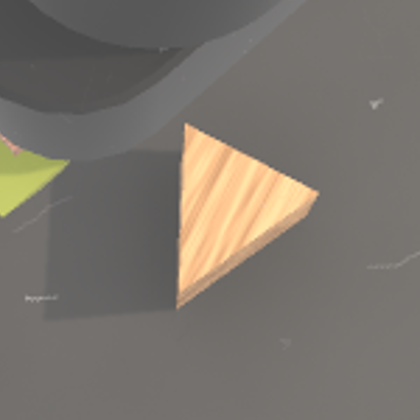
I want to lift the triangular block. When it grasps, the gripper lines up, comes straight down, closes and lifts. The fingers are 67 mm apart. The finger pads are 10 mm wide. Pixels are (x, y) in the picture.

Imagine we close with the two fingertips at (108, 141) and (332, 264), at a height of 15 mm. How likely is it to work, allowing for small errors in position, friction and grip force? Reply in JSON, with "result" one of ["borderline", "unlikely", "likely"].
{"result": "borderline"}
